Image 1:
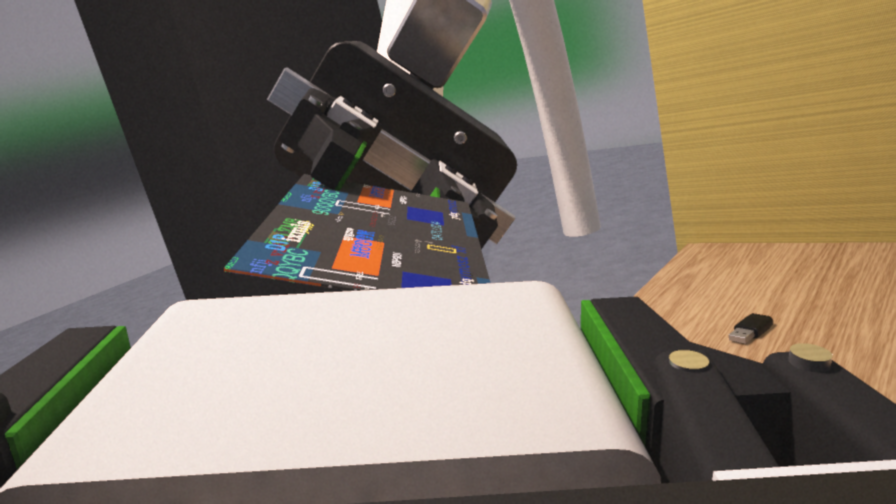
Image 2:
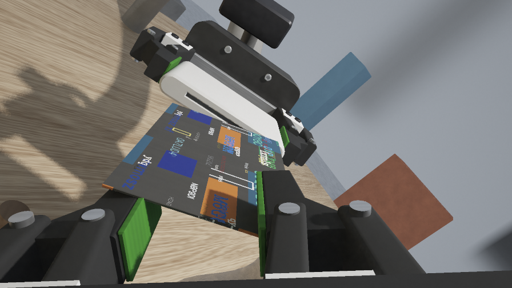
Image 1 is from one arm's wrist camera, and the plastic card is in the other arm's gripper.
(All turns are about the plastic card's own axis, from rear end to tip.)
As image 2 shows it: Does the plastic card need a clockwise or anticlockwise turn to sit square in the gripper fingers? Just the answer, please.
anticlockwise

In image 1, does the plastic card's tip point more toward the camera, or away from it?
toward

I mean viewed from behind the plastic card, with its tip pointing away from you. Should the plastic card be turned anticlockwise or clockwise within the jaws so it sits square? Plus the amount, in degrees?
23.0° anticlockwise
